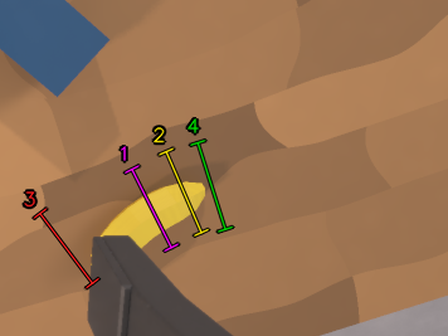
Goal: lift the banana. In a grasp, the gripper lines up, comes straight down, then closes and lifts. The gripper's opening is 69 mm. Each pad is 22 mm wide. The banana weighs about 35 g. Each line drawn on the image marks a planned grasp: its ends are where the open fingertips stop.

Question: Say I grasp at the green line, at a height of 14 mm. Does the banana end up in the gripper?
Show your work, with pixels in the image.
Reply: Open fingertips: (197, 142) and (225, 229)
Way in: clear.
The fingers overlap it by 2 mm from their tips.
They meet a corner or a slope.
That's too steep for friction to hold.
Answer: No.
